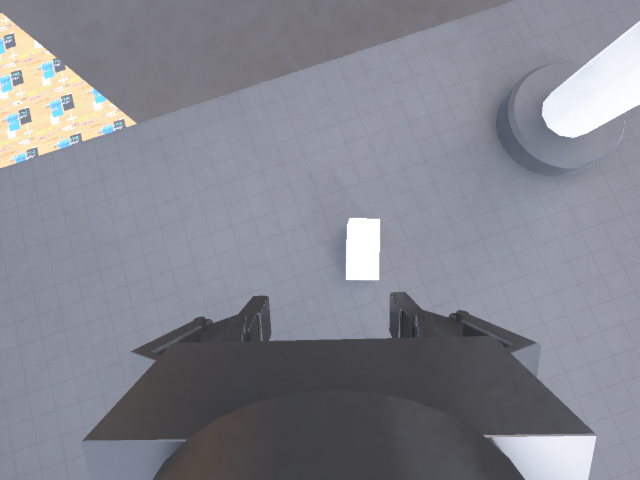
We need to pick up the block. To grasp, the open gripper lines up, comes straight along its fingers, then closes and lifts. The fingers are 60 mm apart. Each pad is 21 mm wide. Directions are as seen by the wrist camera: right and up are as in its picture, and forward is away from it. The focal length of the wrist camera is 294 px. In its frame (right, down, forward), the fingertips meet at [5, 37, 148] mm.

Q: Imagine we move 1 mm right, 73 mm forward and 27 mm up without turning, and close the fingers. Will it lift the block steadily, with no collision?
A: No.

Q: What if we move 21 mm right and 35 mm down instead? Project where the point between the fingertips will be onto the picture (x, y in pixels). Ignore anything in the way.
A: [370, 383]

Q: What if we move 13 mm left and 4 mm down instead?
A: [302, 321]

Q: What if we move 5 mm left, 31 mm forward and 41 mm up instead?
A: [319, 233]

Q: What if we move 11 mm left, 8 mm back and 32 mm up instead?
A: [307, 249]

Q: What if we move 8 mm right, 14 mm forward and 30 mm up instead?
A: [343, 252]

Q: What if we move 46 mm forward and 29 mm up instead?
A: [327, 251]

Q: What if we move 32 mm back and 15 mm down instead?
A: [332, 371]

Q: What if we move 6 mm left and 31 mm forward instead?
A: [318, 300]
